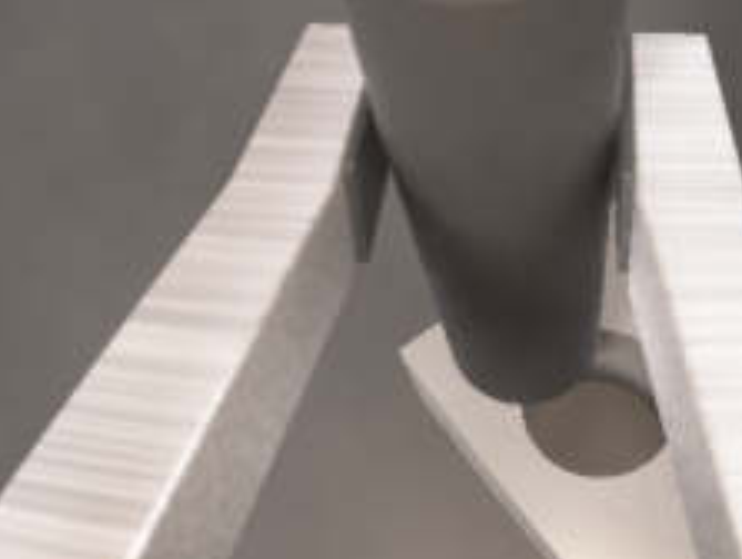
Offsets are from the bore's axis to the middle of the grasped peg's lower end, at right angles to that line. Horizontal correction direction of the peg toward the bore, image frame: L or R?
R
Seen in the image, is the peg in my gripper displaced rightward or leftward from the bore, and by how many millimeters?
Leftward, 13.1 mm
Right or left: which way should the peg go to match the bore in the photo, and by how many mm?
Right, 13.1 mm
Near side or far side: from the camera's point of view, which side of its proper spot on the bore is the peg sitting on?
Far side
